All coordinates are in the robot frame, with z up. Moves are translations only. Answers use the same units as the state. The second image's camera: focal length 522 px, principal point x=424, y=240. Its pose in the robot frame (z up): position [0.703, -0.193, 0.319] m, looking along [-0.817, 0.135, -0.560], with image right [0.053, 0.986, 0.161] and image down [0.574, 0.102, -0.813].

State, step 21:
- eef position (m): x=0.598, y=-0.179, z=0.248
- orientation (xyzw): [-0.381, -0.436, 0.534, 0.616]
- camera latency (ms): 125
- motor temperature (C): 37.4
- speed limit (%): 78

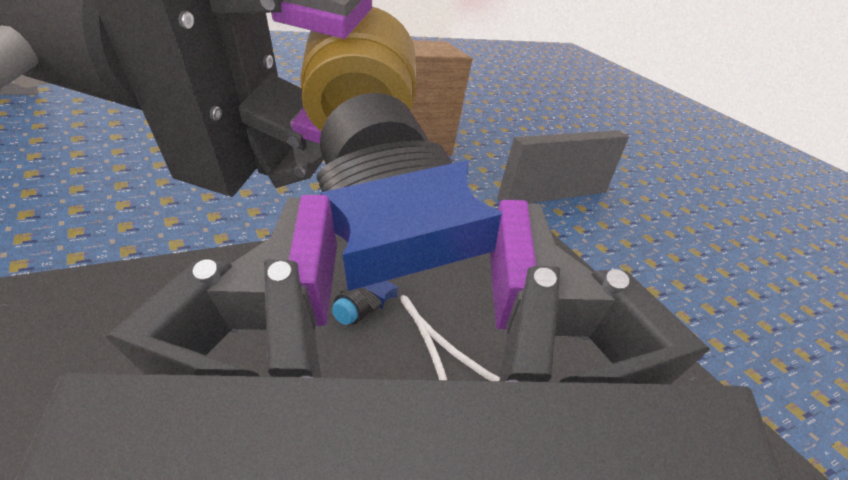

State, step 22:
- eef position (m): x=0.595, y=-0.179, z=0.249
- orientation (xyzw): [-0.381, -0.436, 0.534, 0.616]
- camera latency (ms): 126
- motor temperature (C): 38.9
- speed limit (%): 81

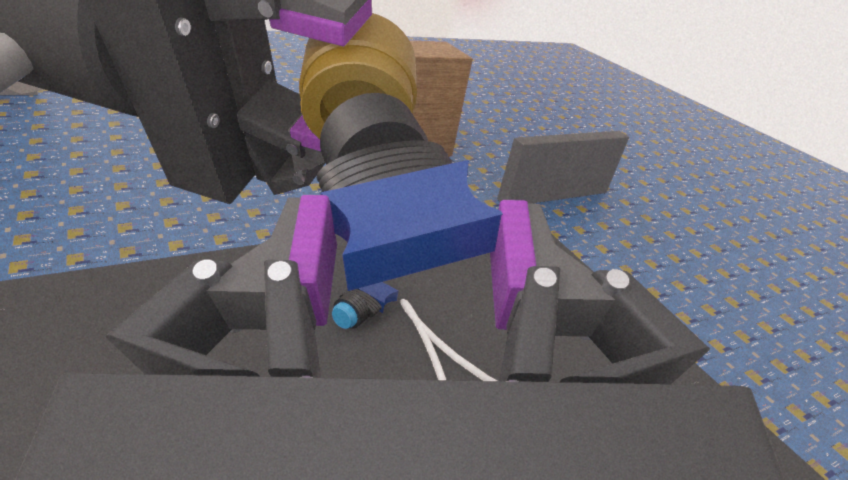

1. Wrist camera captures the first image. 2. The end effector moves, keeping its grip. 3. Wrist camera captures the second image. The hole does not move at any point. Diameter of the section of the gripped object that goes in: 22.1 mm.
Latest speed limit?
81%

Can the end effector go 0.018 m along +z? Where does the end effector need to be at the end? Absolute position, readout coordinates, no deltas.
x=0.595, y=-0.179, z=0.267

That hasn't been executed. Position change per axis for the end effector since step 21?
x=-0.003, y=0.000, z=0.001
